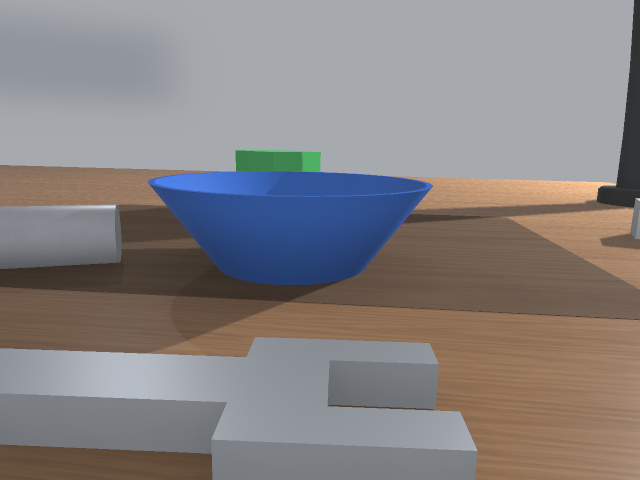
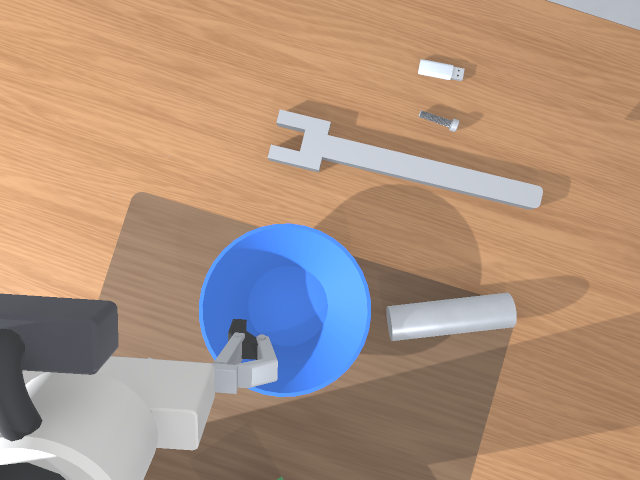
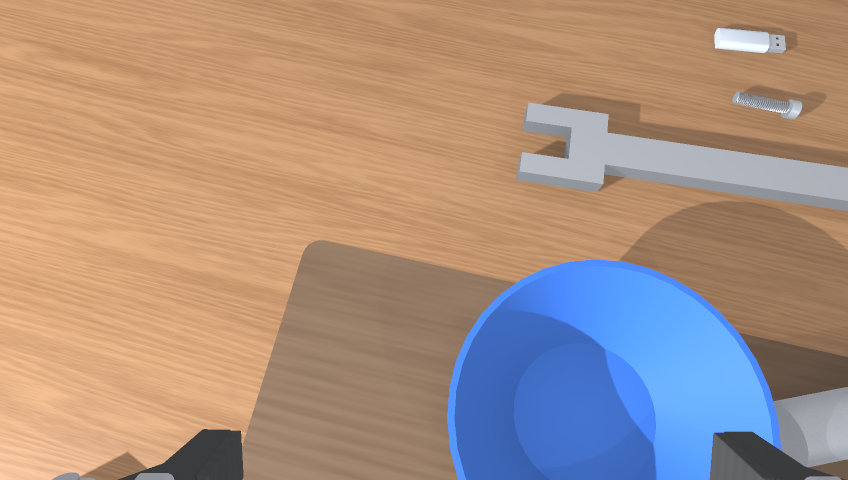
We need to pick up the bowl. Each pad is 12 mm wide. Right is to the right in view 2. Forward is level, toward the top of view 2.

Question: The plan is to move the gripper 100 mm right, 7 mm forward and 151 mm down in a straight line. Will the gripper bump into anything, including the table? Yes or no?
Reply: Yes
